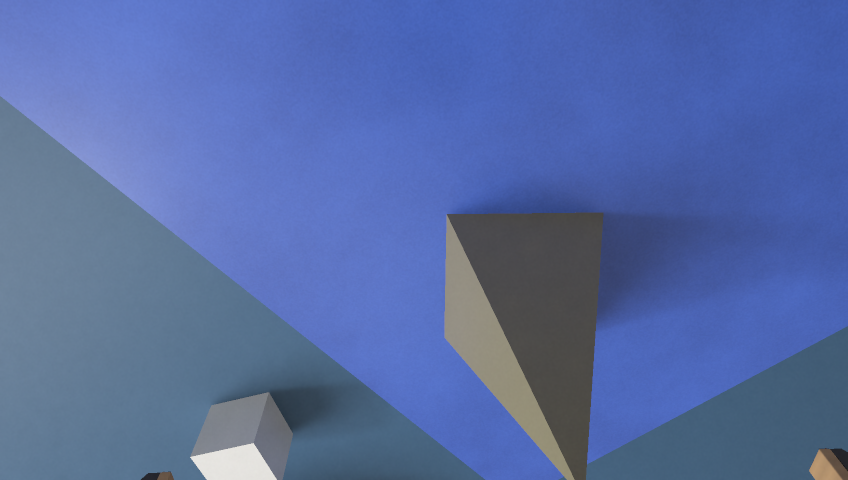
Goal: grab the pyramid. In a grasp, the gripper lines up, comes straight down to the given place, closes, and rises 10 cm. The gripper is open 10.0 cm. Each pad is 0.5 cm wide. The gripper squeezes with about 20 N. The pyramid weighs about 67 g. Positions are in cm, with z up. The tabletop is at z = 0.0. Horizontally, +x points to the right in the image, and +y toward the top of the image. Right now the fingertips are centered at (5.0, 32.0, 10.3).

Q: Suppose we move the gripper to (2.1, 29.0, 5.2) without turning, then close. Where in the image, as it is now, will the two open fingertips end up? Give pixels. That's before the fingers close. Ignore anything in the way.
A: (163, 384) and (544, 371)

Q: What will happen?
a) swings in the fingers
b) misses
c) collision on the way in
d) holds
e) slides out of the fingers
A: c

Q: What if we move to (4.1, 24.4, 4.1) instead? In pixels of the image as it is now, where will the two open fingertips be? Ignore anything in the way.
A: (271, 466) and (583, 455)

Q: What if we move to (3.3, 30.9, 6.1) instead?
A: (178, 352) and (610, 337)

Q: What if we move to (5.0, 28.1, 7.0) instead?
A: (261, 466) and (672, 452)
